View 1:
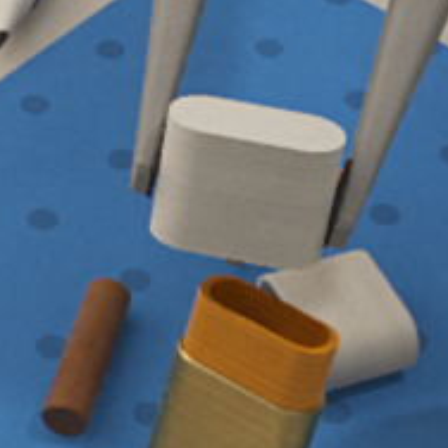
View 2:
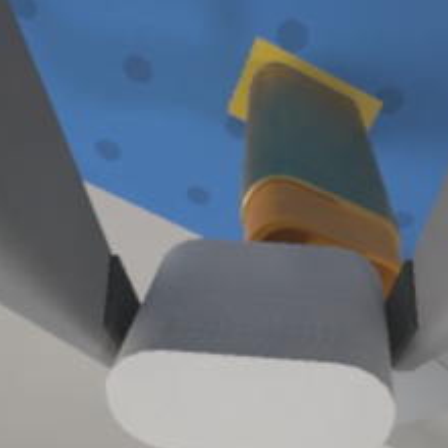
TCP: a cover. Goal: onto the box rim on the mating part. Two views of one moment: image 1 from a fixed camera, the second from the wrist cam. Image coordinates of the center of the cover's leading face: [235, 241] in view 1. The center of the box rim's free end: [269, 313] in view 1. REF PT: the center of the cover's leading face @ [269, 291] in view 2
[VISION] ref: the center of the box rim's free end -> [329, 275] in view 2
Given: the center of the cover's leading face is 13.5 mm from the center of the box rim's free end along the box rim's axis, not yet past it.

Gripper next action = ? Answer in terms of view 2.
Swing the cover's rear end 5° right and 3° away from the camera, pivoting on its leading end. Turn it 23° clockwise, as seen from its rear end. Shift the cover 12 mm right and 7 mm away from the camera. Then push it straight on.

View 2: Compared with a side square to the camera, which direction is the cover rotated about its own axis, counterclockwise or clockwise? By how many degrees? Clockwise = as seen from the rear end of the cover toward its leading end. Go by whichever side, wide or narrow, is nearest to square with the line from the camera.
Counterclockwise, 7°

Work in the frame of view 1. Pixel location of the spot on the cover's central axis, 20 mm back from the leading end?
[249, 165]

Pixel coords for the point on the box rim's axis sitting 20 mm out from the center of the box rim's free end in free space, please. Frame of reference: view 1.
[291, 242]

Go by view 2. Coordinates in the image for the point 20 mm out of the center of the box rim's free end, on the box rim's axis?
[337, 337]

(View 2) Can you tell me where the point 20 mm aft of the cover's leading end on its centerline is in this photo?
[257, 361]

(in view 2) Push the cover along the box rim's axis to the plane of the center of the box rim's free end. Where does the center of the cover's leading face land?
[269, 251]

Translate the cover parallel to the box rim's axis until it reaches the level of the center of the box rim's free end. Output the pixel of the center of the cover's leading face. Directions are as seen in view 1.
[221, 288]

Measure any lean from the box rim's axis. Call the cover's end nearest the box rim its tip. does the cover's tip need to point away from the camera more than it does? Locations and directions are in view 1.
yes

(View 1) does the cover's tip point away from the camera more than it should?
no

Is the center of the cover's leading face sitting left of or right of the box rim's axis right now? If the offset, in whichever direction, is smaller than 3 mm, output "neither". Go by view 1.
Left

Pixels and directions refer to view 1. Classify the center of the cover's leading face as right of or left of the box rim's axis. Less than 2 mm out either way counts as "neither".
Left
